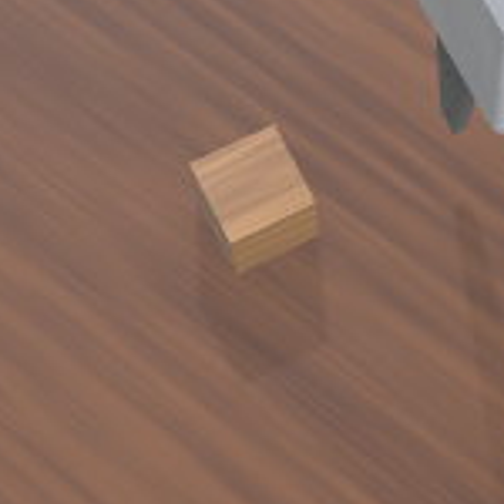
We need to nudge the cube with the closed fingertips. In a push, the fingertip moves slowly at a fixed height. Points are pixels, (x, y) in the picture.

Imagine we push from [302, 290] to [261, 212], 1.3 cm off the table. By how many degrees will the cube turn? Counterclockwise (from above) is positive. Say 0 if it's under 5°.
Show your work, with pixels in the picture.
In the picture, it goes mostly up.
The center of mass is at [254, 200].
The push's line passes through the center of mass.
Pushing up, through the center of mass, slides it with almost no turn.
Answer: 0
